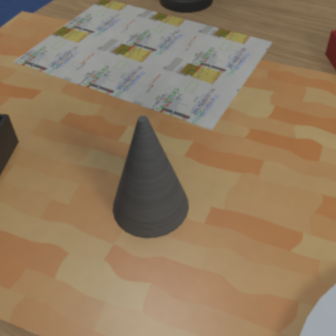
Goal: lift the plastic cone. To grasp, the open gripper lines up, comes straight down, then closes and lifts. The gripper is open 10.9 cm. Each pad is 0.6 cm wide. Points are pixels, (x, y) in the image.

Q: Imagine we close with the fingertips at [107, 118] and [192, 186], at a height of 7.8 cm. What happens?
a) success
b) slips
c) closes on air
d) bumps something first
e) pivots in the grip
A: a
